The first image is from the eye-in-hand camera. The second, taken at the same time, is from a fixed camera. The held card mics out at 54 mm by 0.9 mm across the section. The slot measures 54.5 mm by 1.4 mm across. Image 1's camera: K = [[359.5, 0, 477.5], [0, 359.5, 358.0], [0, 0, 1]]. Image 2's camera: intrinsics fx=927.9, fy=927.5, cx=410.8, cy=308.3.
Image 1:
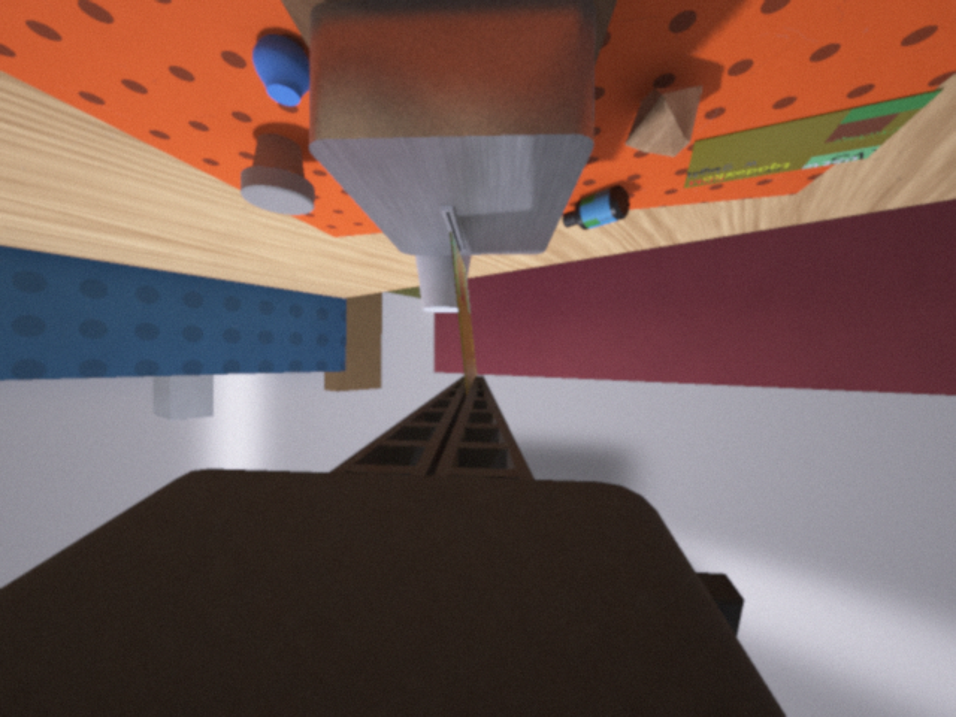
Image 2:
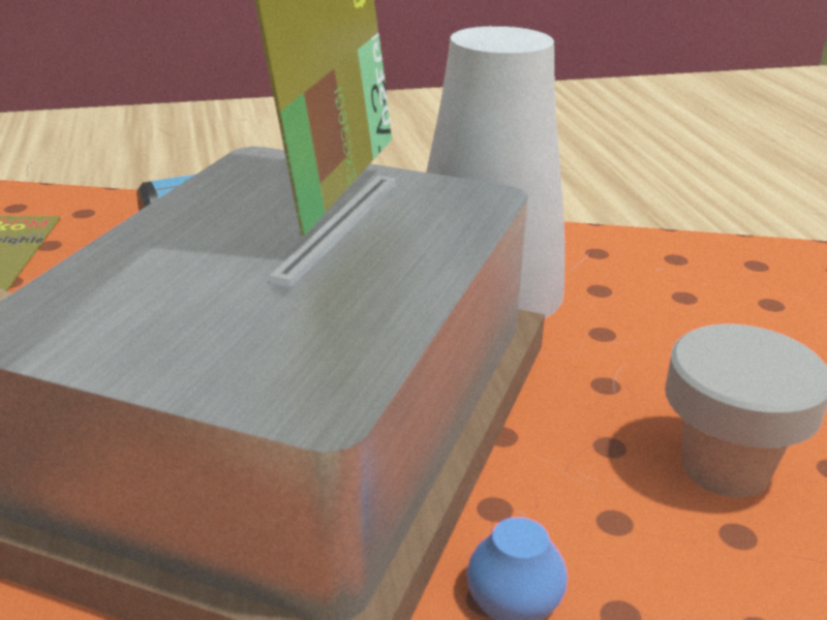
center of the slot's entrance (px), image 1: (455, 235)
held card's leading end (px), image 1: (458, 252)
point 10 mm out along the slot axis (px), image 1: (454, 256)
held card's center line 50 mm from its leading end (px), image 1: (469, 350)
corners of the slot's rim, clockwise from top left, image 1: (446, 213), (449, 213), (461, 251), (459, 251)
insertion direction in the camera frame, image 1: [0.01, -1.00, 0.00]
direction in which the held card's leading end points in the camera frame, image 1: [-0.11, -0.99, 0.06]
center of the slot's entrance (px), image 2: (339, 221)
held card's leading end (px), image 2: (351, 183)
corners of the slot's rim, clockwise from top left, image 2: (282, 271), (380, 180), (385, 180), (288, 272)
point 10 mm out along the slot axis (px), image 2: (338, 180)
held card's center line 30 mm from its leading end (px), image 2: (330, 56)
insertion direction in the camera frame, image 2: [-0.02, 0.86, 0.51]
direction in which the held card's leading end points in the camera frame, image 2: [0.11, 0.85, 0.51]
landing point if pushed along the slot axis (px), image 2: (351, 206)
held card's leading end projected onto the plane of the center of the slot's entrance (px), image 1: (458, 241)
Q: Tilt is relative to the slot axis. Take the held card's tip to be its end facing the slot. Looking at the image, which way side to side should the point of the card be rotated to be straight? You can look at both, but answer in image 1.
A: Right
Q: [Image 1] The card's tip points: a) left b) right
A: a
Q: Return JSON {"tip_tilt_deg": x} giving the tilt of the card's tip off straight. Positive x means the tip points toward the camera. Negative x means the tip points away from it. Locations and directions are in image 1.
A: {"tip_tilt_deg": -4}
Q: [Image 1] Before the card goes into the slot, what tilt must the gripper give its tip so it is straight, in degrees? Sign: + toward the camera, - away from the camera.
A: +4°
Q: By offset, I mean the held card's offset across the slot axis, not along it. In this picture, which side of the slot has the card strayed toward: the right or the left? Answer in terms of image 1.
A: It has strayed toward the right.
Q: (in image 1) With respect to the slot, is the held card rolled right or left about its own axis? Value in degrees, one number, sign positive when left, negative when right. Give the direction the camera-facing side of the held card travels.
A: +2
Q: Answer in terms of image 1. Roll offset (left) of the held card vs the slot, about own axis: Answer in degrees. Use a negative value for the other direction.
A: +2
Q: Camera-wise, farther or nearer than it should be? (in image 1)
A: Farther
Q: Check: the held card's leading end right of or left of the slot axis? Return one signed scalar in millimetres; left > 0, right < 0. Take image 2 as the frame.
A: -2.9
